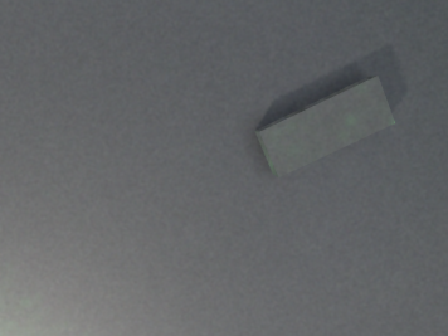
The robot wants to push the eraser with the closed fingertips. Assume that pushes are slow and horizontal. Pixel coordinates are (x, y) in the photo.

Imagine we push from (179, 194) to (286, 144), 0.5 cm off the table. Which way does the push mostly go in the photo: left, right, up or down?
right

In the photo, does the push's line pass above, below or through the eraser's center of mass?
Through it

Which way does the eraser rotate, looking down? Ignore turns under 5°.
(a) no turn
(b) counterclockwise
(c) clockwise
a
